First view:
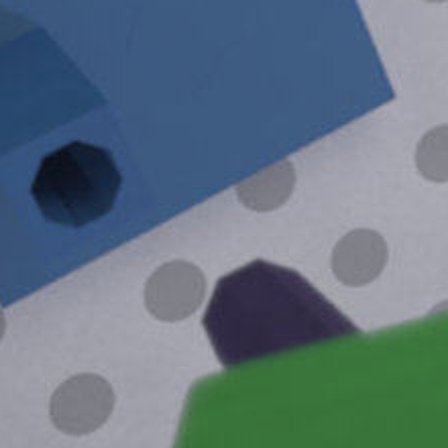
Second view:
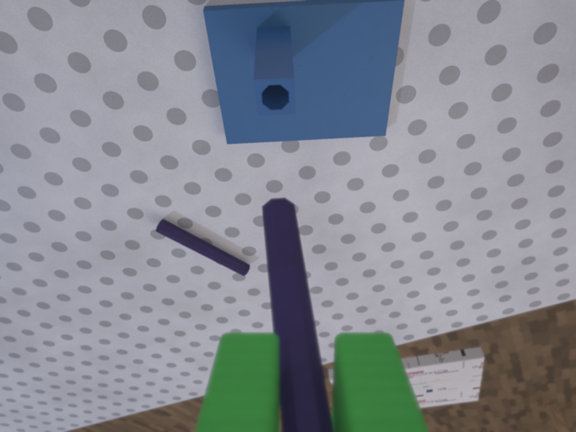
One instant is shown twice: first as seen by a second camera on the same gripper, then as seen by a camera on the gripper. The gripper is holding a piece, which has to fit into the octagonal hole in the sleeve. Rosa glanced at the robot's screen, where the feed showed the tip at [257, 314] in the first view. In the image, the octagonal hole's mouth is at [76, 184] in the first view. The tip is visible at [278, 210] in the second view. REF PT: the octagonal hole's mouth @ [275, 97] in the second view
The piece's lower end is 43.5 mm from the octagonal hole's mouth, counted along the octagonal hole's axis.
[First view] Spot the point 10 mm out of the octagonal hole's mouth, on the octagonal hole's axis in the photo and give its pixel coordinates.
[96, 215]
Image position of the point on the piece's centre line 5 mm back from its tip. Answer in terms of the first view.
[276, 335]
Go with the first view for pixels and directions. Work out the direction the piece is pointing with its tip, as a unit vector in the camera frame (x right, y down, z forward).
[-0.39, -0.06, 0.92]
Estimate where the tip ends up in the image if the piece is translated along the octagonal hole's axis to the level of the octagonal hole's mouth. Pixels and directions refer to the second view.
[276, 113]
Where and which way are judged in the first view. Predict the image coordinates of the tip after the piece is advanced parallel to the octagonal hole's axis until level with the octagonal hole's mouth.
[129, 156]
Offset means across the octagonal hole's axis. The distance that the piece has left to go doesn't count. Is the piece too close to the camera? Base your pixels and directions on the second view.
No.
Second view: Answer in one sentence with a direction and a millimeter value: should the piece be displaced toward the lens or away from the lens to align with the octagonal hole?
It should be displaced 6 mm toward the lens.
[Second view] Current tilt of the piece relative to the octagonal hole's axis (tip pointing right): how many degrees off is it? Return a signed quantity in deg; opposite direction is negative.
-5
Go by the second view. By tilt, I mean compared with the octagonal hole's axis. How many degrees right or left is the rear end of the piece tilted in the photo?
5° right.
